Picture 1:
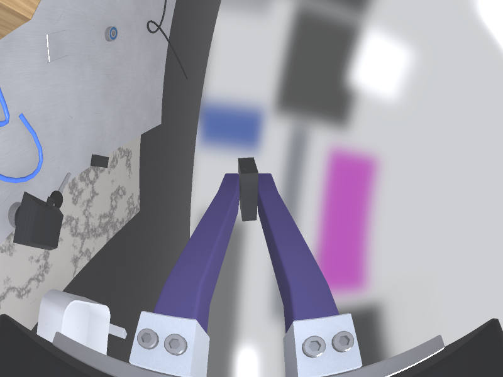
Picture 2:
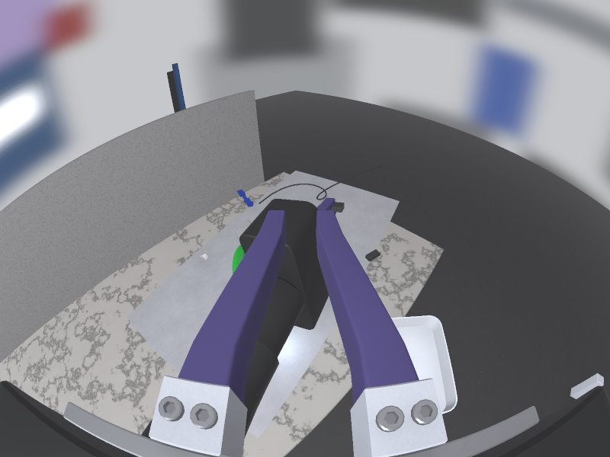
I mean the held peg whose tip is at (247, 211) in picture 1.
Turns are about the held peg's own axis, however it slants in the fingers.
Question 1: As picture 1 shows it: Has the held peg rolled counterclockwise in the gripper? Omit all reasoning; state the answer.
Yes
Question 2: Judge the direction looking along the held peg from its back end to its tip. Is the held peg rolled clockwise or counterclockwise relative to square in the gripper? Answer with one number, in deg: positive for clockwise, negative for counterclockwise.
-8.3
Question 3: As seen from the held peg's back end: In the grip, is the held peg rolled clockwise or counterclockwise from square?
Counterclockwise
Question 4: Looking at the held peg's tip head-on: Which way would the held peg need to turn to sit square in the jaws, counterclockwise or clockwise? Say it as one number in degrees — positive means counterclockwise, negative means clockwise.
+8.3
